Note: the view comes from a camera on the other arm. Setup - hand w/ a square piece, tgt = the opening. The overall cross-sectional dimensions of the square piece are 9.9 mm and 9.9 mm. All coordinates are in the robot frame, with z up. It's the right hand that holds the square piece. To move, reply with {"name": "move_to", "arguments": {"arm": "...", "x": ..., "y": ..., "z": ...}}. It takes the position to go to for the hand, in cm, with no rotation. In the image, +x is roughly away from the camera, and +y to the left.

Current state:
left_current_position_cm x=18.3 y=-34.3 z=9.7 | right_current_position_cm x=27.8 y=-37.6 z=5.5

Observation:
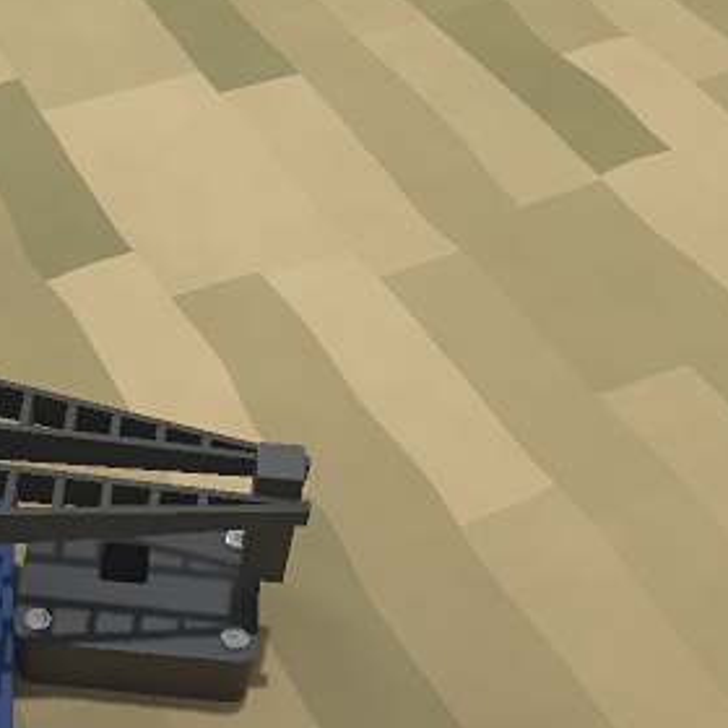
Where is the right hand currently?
x=27.8 y=-37.6 z=5.5

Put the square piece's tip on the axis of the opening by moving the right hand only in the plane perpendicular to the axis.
{"name": "move_to", "arguments": {"arm": "right", "x": 28.0, "y": -34.4, "z": 5.5}}

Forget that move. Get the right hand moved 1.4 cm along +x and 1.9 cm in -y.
{"name": "move_to", "arguments": {"arm": "right", "x": 29.2, "y": -39.5, "z": 5.5}}
